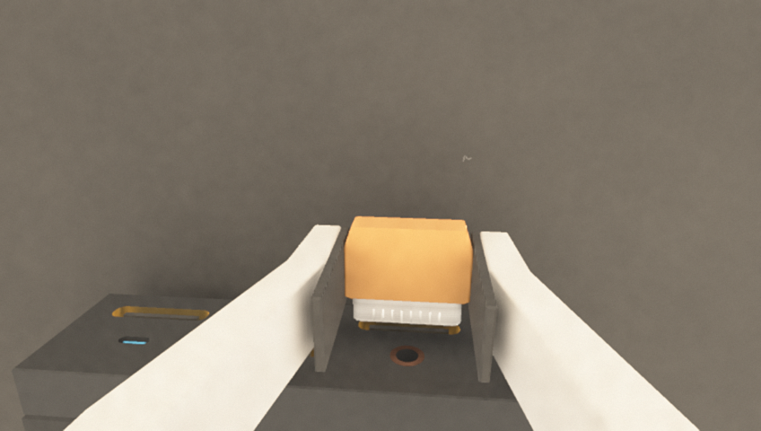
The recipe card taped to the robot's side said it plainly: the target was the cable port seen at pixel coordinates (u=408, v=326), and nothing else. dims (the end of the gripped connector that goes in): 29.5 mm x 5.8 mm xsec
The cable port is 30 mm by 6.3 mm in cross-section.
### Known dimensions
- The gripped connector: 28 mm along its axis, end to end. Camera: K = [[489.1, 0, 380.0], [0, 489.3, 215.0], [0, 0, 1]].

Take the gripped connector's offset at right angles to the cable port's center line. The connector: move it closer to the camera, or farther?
Farther
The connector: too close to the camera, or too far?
Too close
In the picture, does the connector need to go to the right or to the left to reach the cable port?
It needs to go to the right.
